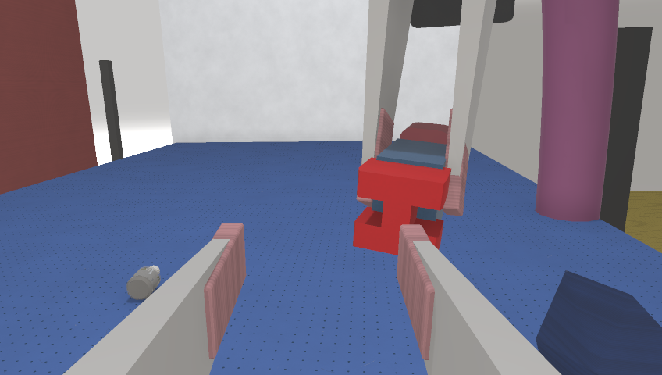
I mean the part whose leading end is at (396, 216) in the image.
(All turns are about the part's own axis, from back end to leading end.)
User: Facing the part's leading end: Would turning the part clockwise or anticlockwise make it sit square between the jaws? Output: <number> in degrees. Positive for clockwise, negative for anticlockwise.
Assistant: -6
